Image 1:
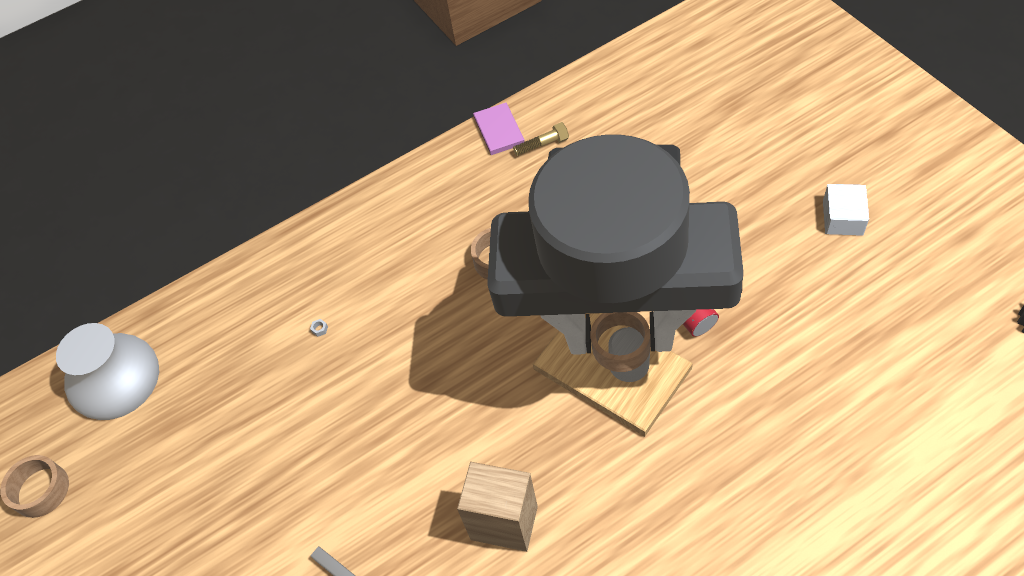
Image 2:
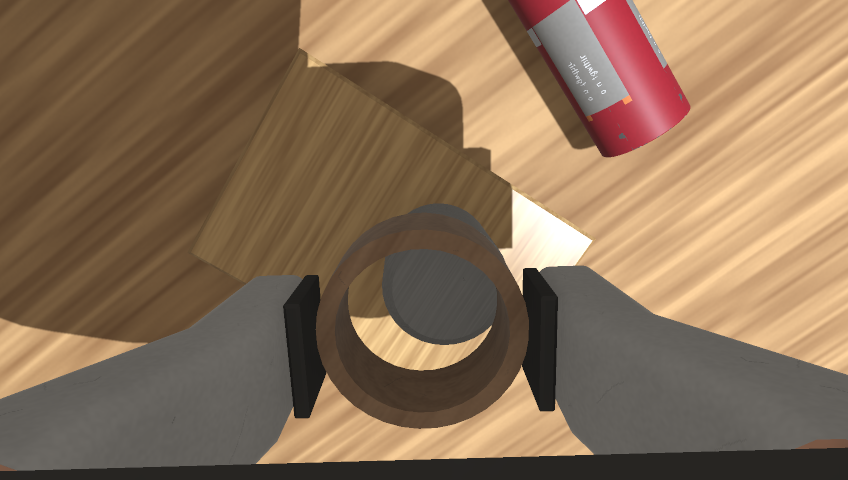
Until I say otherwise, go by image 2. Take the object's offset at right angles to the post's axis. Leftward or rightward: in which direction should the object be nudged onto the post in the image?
Rightward

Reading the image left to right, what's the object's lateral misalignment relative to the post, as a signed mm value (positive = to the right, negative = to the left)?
-5.0 mm

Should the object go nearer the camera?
Yes

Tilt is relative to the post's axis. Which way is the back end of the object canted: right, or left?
It's canted left.
